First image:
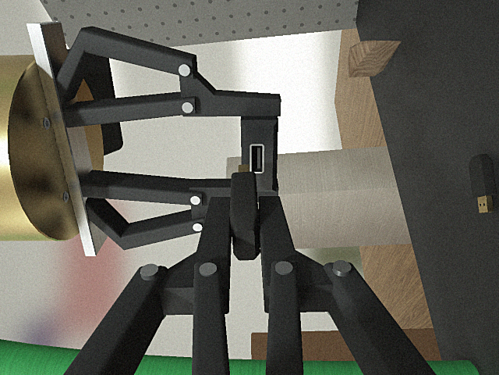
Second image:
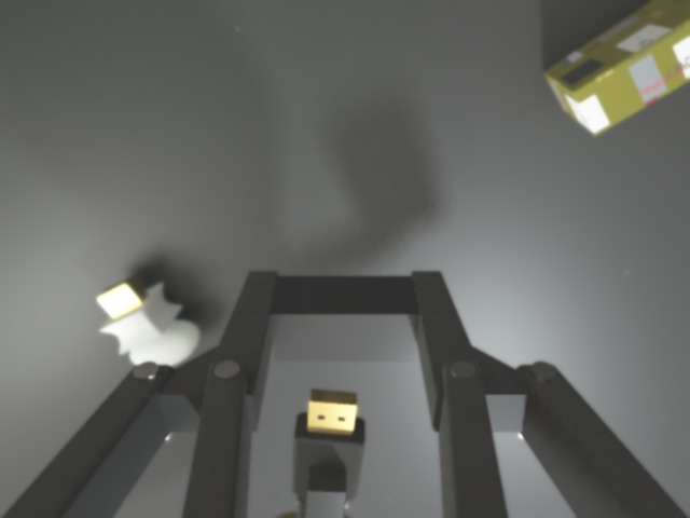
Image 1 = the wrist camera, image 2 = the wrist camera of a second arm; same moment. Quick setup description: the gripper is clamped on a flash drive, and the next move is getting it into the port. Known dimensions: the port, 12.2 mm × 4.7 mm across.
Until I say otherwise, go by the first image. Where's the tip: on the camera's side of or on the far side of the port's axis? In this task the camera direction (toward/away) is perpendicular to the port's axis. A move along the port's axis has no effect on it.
far side
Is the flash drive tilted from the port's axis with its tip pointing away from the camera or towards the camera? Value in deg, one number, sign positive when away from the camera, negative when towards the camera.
-5
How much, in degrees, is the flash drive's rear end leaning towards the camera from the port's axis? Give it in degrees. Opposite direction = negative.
-5
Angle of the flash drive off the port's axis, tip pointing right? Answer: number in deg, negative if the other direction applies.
-2
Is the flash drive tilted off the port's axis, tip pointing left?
yes
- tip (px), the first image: (244, 177)
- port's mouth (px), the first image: (256, 158)
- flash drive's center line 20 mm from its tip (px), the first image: (245, 204)
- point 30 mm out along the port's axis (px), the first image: (257, 191)
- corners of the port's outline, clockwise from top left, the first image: (251, 145), (262, 145), (262, 171), (251, 171)
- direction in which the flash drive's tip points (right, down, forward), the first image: [-0.02, -0.52, 0.85]
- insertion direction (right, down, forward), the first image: [0.01, -0.45, 0.89]
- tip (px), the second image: (333, 396)
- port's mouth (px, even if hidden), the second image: (345, 348)
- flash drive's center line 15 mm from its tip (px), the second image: (329, 434)
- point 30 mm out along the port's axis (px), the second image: (345, 428)
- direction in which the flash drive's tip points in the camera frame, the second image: [0.08, -0.83, -0.55]
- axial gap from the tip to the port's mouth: 11.8 mm
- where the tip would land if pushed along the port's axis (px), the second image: (332, 362)
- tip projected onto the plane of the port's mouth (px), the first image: (245, 165)
